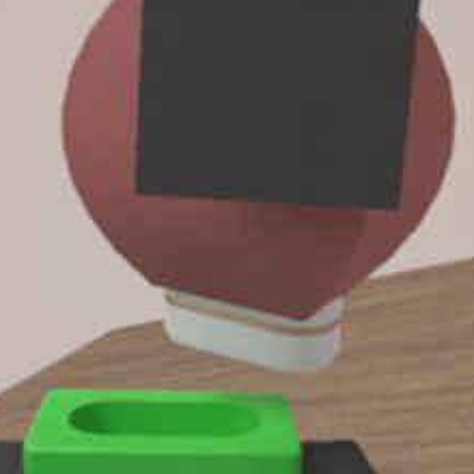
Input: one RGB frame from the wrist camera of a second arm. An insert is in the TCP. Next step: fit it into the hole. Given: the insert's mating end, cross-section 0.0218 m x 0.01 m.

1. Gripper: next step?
Swing the insert's tail end 5° away from the viewer, pivoting on its tip. Twist it 32° anticlockwise, as seen from its tail end. Shift the insert 10 mm to the left and 4 mm toward the viewer. Then push it straight in.
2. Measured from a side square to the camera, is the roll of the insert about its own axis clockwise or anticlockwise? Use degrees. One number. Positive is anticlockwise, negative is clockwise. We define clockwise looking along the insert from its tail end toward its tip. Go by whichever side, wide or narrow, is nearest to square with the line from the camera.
-29
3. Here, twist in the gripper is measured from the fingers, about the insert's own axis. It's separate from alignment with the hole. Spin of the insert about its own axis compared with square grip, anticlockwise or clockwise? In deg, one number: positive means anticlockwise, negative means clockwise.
-31
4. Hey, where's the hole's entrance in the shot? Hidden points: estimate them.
(165, 418)
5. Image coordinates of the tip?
(248, 343)
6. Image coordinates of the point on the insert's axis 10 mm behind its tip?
(251, 264)
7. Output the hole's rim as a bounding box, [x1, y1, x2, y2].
[68, 400, 261, 436]
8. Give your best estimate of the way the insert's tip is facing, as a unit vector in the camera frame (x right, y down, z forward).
[-0.01, 0.96, 0.28]
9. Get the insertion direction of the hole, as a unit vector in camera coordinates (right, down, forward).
[0.00, 0.98, 0.19]
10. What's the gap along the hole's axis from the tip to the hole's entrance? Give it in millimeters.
8 mm
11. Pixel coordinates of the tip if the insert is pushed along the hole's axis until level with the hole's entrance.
(247, 405)
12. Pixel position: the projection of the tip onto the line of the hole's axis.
(165, 354)
